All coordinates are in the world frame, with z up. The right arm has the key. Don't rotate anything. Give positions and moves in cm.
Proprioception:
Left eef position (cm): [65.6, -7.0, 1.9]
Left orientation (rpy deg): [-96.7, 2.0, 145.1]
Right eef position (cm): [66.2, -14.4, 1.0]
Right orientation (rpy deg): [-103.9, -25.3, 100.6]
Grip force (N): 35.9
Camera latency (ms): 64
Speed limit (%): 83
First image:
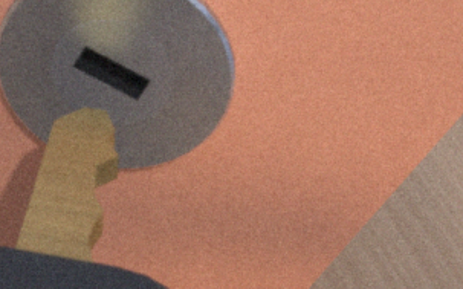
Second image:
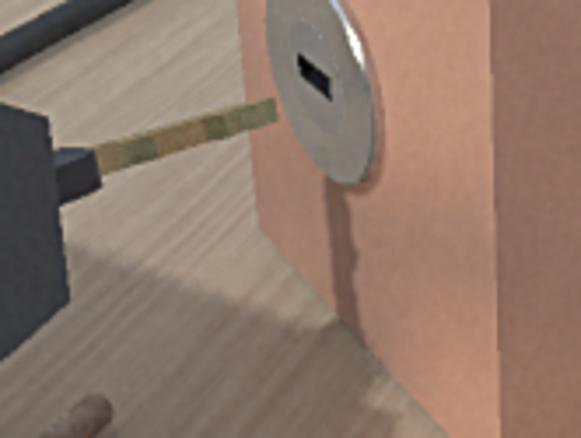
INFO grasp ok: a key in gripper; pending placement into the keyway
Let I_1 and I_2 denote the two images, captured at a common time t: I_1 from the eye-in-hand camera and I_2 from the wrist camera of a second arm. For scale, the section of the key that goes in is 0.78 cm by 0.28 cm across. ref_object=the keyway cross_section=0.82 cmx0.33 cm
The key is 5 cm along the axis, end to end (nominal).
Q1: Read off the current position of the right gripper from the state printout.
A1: [66.2, -14.4, 1.0]
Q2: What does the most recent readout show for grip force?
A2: 35.9 N
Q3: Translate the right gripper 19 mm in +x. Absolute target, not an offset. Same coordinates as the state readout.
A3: [68.1, -14.4, 1.0]
